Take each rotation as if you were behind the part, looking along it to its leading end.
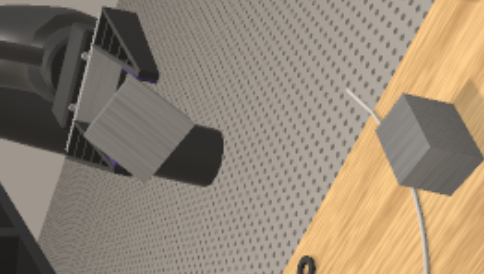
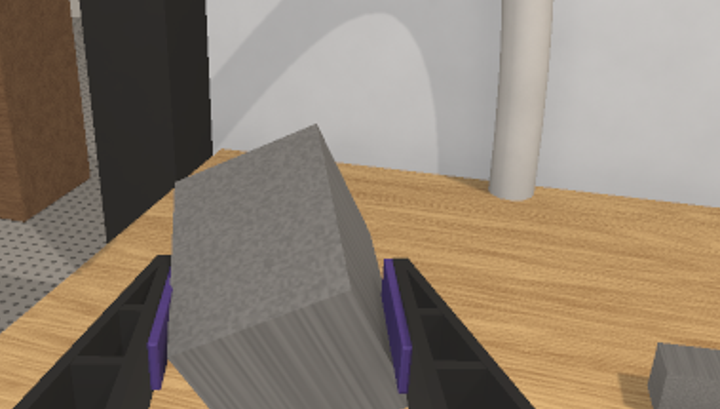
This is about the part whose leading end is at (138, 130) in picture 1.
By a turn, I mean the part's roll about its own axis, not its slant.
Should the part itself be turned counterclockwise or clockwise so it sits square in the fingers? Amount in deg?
24° clockwise
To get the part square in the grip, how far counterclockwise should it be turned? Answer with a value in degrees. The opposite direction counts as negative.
-24
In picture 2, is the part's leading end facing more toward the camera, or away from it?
away
